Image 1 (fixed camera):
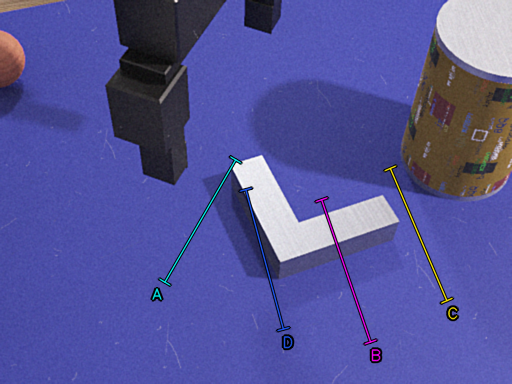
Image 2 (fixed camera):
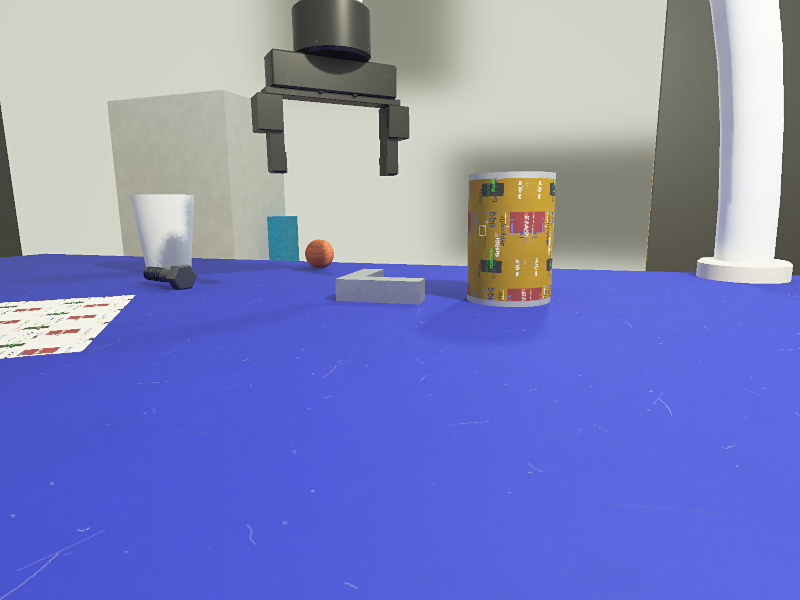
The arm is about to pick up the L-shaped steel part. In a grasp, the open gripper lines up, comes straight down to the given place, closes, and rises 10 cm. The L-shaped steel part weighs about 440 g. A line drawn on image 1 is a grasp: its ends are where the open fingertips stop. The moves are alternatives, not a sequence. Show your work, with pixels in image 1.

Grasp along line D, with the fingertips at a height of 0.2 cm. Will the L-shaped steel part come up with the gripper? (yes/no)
Open fingertips: (245, 189) and (283, 329)
Way in: a finger hits the L-shaped steel part at (258, 170).
Answer: no

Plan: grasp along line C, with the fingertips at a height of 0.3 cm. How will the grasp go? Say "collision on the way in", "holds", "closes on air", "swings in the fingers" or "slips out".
Open fingertips: (390, 168) and (446, 300)
Way in: a finger hits the can at (442, 39).
Answer: collision on the way in

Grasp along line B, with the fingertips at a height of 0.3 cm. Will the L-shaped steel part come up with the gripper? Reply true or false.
Open fingertips: (321, 199) and (370, 342)
Way in: clear.
The fingers overlap it by 1.7 cm from their tips.
Width at the pads: 2.2 cm
Once gripped, the pads press on it head-on.
Weight: about 440 g
Center of mass: (302, 222), 2.3 cm horizontally from the middle of where it's gripped
The pads can hold that.
Answer: true
